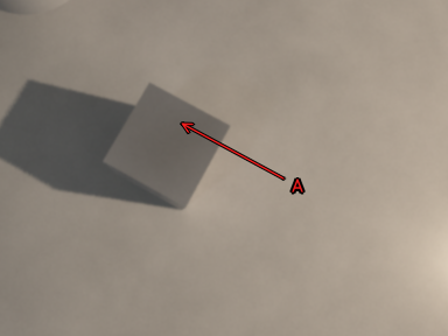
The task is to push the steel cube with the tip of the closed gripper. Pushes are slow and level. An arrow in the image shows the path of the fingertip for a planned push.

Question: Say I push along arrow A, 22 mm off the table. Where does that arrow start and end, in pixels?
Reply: From [283, 178] to [182, 123]

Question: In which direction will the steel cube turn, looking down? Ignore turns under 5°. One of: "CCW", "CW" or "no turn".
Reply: CCW
